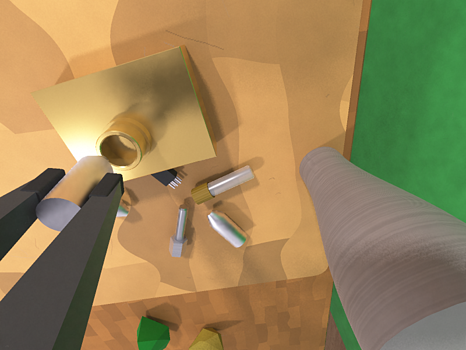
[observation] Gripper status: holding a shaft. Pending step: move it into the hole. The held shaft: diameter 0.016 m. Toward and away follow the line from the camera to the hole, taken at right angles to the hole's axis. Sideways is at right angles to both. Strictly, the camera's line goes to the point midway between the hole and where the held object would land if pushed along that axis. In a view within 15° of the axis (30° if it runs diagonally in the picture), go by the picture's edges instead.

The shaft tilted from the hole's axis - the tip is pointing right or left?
Left
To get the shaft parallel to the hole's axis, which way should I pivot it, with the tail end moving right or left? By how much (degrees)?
3° left
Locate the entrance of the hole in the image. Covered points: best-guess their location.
[118, 151]
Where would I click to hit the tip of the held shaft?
[102, 160]
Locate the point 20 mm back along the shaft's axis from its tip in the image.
[86, 182]
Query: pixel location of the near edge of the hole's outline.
[128, 140]
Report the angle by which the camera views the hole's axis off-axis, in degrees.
33
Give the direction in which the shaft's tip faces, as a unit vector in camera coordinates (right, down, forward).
[-0.12, -0.52, 0.85]
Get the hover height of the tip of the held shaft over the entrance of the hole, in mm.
11.2
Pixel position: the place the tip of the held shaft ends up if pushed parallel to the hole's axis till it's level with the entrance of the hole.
[110, 151]
